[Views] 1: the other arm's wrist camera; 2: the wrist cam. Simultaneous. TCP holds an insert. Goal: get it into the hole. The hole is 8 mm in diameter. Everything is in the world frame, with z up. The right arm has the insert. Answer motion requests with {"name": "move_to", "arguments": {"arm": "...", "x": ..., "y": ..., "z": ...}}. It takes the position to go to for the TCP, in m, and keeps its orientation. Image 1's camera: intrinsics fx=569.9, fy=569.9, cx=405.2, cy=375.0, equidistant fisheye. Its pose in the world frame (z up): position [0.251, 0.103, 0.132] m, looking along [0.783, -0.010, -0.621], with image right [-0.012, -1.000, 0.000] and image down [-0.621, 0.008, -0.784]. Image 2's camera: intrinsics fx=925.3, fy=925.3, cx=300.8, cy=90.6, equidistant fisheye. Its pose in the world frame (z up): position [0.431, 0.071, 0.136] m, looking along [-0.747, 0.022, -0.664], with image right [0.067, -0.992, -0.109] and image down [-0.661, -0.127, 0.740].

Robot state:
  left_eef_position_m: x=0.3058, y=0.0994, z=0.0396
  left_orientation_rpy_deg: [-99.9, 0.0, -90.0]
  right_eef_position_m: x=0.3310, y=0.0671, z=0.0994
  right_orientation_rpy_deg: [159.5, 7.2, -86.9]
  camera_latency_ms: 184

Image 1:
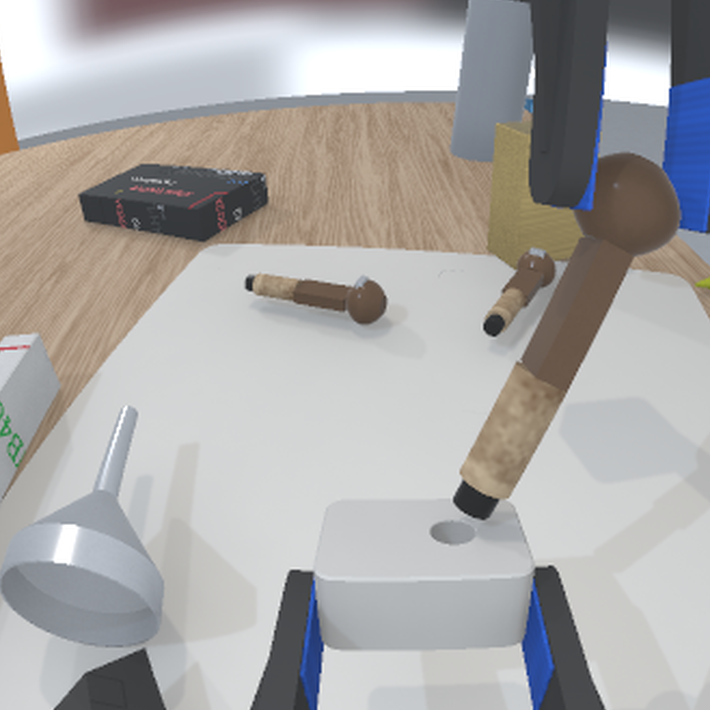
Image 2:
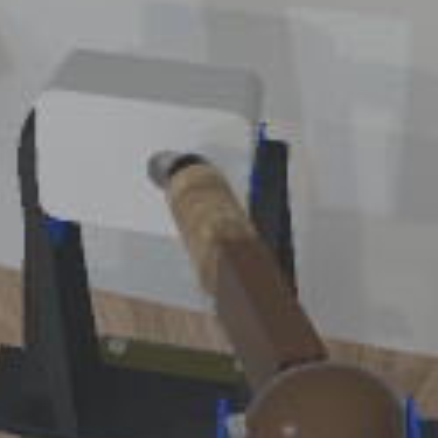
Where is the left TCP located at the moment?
x=0.3058, y=0.0994, z=0.0396

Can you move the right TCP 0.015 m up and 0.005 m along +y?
{"name": "move_to", "arguments": {"arm": "right", "x": 0.3310, "y": 0.0721, "z": 0.1144}}
